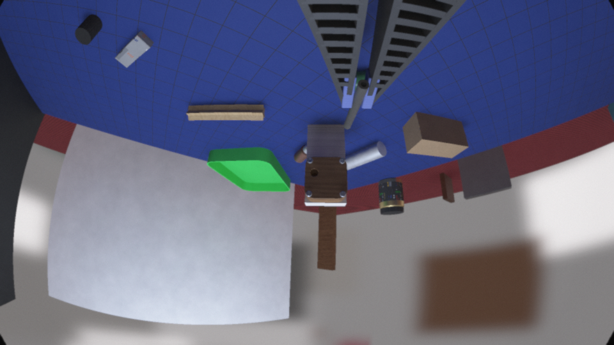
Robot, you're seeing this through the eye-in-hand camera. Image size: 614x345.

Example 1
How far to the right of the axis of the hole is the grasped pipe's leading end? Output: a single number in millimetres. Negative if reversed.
+31
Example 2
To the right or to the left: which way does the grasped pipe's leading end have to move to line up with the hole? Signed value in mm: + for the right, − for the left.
-31
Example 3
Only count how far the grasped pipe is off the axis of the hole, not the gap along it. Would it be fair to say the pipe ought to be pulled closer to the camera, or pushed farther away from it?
pulled
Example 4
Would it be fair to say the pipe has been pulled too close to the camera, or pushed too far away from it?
pushed
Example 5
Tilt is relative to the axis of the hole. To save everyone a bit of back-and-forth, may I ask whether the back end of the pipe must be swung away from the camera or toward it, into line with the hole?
Away
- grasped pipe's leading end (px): (347, 125)
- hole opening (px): (314, 172)
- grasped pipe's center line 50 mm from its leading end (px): (355, 106)
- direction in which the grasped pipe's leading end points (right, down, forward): [0.07, 0.08, 0.99]
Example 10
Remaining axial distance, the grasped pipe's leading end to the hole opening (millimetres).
Unclear at this size: roughly 47 to 72 mm. A closer look would help.
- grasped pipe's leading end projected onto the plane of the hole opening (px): (342, 152)
